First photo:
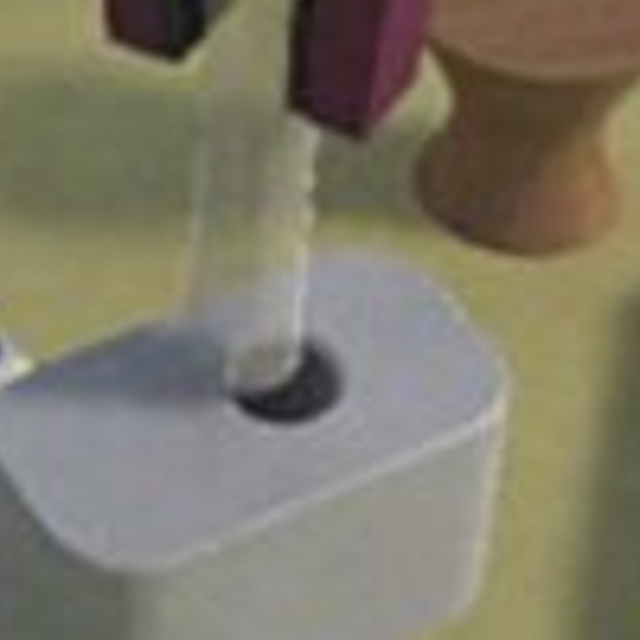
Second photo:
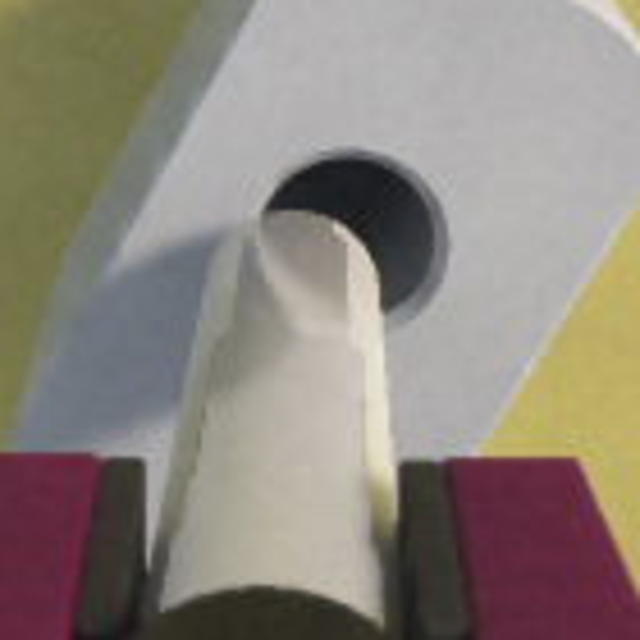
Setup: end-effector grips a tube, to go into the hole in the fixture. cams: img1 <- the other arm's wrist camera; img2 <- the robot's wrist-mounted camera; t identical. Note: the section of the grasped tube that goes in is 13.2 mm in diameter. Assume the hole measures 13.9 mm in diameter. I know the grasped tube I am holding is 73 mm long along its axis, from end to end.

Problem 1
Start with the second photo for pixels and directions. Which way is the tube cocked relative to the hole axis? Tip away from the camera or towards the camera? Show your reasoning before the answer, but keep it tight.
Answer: If it were straight, the tube would be seen about 23° from end-on
It's seen about 19° from end-on
Its back end leans 23 - 19 = 4° towards the camera, so its tip points away from the camera
=> Away
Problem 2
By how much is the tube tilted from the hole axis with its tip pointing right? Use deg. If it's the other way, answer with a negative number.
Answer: +1
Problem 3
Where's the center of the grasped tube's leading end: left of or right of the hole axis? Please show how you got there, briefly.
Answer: Tip at (292, 289), hole at (346, 246)
Gap along the axis ≈ 2.6 mm
Pushed straight in, it lands at (292, 276)
Its miss has a component of 55.4 px left
Scale that way ≈ 12.94 px/mm
Offset = 55.4 / 12.94 = 4.3 mm
=> Left
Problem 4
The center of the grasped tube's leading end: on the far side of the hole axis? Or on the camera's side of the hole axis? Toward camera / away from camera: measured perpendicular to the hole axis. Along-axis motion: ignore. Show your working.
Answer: The second photo: tip at (292, 289), hole at (346, 246)
The first photo: tip at (241, 359), hole at (280, 375)
Let g be the gap along the axis, d the offset away from the second photo's camera, and s the offset to the right in the second photo
s ≈ -4.3 mm
In the second photo it looks 2.9 mm out along the axis: 0.38 g + 0.93 d + 0.04 s = 2.9
In the first photo it looks 1.6 mm out along the axis: 0.7 g - 0.66 d - 0.28 s = 1.6
Solving: g = 2.7 mm, d = 2.2 mm
=> Far side
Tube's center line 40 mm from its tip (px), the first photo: (260, 86)
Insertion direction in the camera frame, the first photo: [0.00, 0.78, 0.62]
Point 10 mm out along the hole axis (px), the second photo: (350, 299)
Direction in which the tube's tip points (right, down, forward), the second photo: [0.01, -0.23, 0.97]
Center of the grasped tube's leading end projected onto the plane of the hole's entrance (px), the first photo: (240, 374)
